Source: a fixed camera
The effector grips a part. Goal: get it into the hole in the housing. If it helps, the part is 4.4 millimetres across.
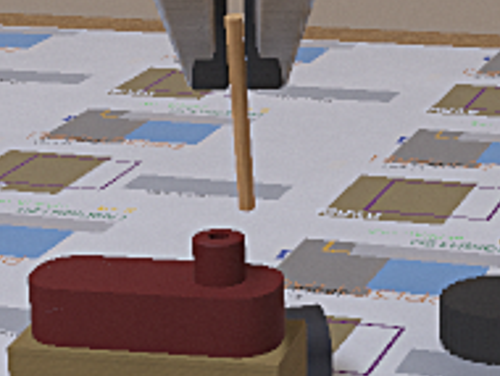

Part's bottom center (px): (247, 207)
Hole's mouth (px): (218, 236)
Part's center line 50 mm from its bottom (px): (234, 31)
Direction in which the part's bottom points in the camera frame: [0.07, 0.88, 0.48]
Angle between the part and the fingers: 10°
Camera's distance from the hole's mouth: 51.4 cm
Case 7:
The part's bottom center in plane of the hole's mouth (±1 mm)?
No
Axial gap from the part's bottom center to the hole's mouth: 7 mm
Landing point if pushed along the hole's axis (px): (247, 234)
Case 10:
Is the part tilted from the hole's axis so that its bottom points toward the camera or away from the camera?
Away
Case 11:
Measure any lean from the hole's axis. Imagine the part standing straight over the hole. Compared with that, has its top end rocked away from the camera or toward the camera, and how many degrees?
Toward the camera, 10 degrees.
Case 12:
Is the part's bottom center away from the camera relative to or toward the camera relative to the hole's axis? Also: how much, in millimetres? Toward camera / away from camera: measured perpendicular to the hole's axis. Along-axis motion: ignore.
Unclear from this view: probably between 5 mm toward and 5 mm away. I'd look again from closer, or from another side.
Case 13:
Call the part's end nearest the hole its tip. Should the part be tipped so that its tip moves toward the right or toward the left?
Its tip should move toward the left.
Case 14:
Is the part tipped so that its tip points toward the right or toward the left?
Its tip points toward the right.
